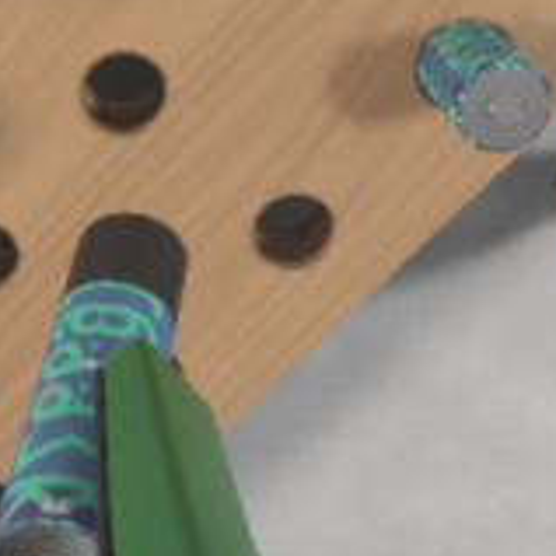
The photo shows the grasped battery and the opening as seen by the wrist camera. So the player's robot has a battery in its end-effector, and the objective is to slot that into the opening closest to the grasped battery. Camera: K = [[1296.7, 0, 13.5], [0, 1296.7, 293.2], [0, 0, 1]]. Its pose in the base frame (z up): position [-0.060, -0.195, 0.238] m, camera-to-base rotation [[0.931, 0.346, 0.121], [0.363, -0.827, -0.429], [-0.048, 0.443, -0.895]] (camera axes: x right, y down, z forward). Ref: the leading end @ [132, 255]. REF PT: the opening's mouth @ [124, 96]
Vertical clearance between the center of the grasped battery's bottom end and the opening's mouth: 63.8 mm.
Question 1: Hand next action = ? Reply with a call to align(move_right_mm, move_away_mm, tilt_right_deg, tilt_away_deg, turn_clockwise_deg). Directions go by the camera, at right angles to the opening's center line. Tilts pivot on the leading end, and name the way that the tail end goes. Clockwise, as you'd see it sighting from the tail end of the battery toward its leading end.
align(0.8, -0.6, 11, -13, 0)

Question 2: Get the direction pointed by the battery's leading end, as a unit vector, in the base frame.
[0.07, 0.29, -0.95]

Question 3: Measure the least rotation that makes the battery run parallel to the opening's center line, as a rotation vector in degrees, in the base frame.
[-17, 4, 0]

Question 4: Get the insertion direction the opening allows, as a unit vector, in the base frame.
[0.00, 0.00, -1.00]

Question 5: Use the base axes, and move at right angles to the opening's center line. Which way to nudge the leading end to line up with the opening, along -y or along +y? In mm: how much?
0.9 mm +y
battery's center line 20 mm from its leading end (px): [106, 362]
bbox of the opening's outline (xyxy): [80, 53, 167, 137]
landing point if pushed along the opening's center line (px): [120, 100]
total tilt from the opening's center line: 18°
